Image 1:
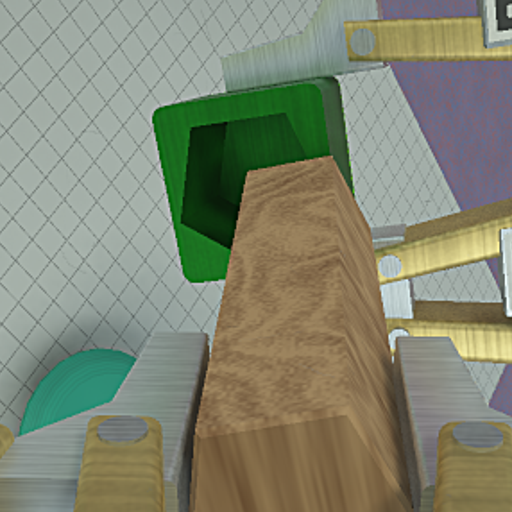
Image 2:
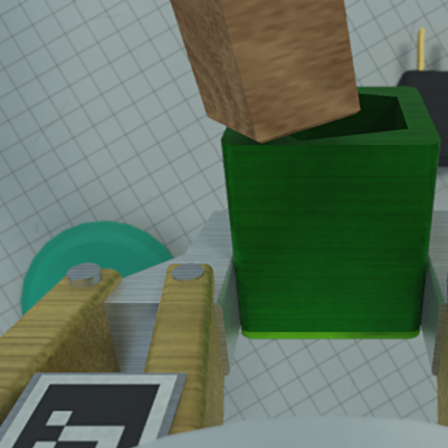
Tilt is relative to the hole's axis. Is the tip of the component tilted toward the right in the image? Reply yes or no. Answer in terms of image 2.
yes
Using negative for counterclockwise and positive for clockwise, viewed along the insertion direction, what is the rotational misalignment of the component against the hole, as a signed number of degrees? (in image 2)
-1.5°
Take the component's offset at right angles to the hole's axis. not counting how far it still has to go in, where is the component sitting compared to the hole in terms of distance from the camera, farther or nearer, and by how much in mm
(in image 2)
nearer, 8 mm
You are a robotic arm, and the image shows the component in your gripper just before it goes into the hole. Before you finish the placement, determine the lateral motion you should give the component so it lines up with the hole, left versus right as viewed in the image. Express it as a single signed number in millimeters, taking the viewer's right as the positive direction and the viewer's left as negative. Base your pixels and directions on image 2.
+6 mm
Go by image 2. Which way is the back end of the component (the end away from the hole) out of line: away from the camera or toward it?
Toward it
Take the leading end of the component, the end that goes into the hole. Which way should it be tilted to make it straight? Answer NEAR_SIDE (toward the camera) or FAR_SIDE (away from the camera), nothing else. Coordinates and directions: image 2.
NEAR_SIDE
